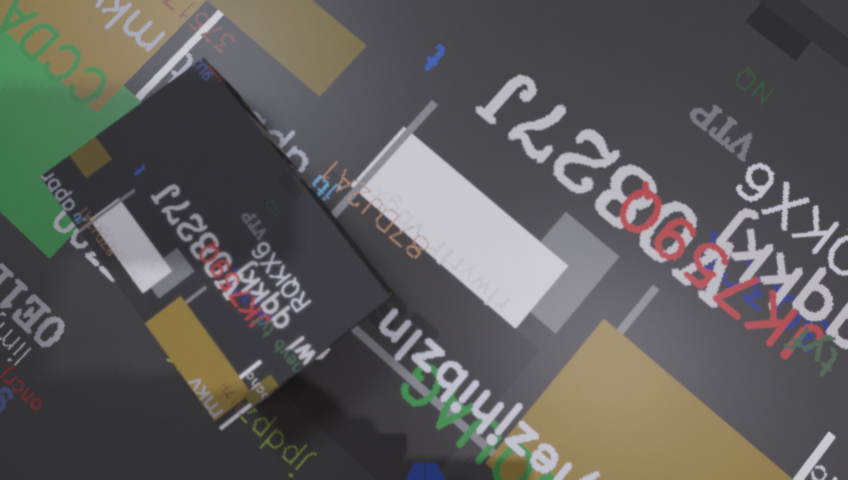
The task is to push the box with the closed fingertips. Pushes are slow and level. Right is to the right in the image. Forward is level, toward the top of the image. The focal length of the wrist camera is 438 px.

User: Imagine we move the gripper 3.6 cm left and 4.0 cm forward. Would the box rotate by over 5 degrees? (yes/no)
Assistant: no

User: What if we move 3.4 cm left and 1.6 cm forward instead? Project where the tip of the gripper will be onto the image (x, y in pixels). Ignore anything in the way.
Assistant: (291, 402)
